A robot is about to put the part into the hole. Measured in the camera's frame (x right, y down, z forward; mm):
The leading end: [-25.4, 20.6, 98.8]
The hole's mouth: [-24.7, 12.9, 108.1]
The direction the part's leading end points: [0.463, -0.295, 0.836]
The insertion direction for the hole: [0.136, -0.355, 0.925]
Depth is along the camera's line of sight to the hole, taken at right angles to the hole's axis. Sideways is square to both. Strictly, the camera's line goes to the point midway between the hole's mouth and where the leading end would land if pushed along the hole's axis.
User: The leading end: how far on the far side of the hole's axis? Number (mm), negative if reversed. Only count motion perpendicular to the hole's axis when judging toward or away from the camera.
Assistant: 3
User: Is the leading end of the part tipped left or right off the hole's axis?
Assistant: Right
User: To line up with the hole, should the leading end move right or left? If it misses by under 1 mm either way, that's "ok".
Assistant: Left
